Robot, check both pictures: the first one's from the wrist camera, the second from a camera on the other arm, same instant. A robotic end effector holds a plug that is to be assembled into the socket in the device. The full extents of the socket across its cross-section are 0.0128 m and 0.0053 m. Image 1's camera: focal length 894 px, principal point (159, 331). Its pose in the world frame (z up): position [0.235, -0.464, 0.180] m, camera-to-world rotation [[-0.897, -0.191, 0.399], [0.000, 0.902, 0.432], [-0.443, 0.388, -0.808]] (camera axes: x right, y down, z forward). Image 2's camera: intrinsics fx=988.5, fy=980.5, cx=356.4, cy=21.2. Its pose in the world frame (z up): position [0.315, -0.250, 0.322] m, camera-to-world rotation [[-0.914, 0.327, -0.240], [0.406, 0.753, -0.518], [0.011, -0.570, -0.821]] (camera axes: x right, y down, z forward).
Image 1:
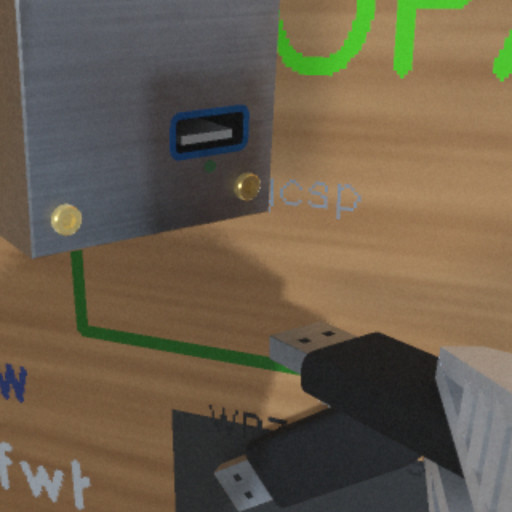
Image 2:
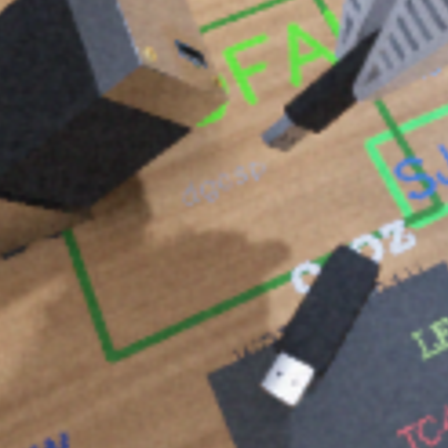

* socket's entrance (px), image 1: (210, 132)
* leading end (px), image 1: (295, 339)
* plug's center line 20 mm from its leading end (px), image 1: (375, 377)
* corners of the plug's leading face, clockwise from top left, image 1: (268, 335), (321, 320), (321, 343), (268, 358)
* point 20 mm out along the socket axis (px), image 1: (290, 160)
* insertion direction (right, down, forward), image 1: [-0.52, -0.37, 0.77]
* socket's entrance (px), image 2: (191, 54)
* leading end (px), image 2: (273, 144)
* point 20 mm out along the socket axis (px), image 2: (237, 18)
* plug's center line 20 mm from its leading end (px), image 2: (319, 105)
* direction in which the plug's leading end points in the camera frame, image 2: [-0.74, 0.64, 0.20]
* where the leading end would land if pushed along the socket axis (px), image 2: (257, 156)
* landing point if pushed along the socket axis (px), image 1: (272, 325)

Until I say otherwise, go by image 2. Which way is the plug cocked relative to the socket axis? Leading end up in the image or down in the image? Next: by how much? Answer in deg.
4° down

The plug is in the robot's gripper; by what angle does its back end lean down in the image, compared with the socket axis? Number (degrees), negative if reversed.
-4

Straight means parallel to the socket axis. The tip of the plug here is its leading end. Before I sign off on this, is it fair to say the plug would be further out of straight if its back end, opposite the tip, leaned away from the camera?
Yes

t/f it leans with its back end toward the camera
false

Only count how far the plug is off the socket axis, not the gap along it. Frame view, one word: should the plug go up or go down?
up

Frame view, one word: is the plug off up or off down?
down

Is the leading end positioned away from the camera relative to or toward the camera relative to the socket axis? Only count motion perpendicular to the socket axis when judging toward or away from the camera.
toward

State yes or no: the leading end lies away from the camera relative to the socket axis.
no

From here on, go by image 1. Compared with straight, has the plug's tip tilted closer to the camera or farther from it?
Farther from the camera.

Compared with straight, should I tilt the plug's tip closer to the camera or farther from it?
Closer to the camera.
